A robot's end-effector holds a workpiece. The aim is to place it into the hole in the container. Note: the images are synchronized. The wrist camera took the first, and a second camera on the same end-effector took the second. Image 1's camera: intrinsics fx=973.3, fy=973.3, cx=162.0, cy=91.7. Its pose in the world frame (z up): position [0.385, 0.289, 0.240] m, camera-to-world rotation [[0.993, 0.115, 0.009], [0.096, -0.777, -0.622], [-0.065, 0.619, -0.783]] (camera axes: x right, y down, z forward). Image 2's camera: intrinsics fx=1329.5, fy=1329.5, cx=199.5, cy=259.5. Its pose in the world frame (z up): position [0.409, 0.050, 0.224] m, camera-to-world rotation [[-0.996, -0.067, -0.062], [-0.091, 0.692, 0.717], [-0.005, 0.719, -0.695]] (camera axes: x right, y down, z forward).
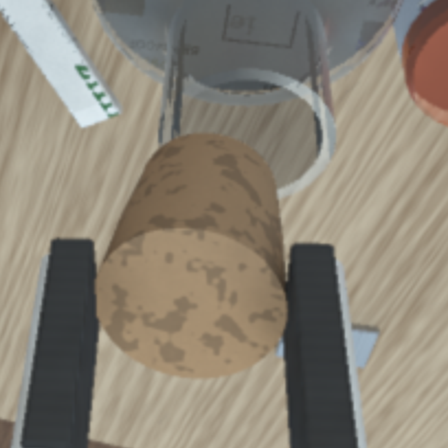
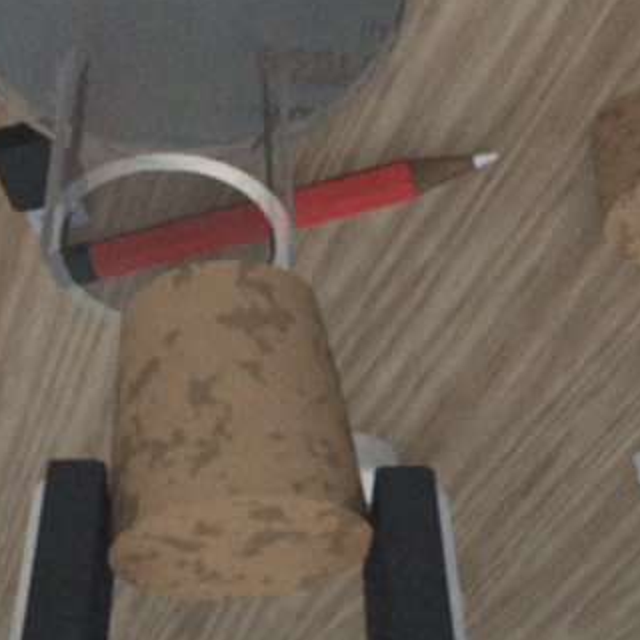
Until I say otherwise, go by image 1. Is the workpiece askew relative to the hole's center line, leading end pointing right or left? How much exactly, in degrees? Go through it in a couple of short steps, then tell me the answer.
Leading end at (208, 191)
30 mm back along its center line: (189, 306)
If it were straight, that would be at (202, 330)
The difference has a component of 13.4 px left
At about 6.69 px/mm, that's 13.4 / 6.69 = 2.0 mm
Its back end leans asin(2.0 / 30) = 4° that way, so its leading end points right
Answer: 4 degrees right

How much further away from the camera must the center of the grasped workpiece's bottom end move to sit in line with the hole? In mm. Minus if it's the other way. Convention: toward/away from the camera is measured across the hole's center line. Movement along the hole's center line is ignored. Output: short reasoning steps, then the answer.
Image 1: leading end at (208, 191), hole at (246, 139)
Image 2: leading end at (220, 316), hole at (167, 249)
Let g be the gap along the axis, d the offset away from image 1's camera, and s the offset to the right in image 1
s ≈ -6.7 mm
In image 1 it looks 9.0 mm out along the axis: 0.66 g + 0.75 d + 0.02 s = 9.0
In image 2 it looks 8.0 mm out along the axis: 0.71 g - 0.7 d + 0.05 s = 8.0
Solving: g = 12.7 mm, d = 1.0 mm
Answer: -1.0

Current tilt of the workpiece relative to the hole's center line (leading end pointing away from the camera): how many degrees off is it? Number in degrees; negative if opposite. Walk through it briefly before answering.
Leading end at (208, 191)
30 mm back along its center line: (189, 306)
If it were straight, that would be at (202, 330)
The difference has a component of 21.2 px towards the camera
At about 4.3 px/mm, that's 21.2 / 4.3 = 4.9 mm
Its back end leans asin(4.9 / 30) = 9° that way, so its leading end points away from the camera
Answer: 9

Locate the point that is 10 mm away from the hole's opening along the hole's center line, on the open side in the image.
(246, 177)

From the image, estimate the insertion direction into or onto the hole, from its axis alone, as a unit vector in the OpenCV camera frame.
[0.06, -0.62, 0.78]

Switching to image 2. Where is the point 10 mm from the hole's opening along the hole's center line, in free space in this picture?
(166, 307)

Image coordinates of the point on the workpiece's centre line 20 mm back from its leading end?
(233, 466)

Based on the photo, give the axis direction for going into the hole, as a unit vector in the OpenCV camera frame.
[0.01, -0.72, 0.69]

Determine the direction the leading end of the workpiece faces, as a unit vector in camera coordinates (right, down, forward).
[-0.07, -0.82, 0.57]

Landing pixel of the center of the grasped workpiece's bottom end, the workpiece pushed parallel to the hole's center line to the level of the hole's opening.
(219, 242)

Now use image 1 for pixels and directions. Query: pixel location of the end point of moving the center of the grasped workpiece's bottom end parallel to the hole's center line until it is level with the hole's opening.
(210, 143)
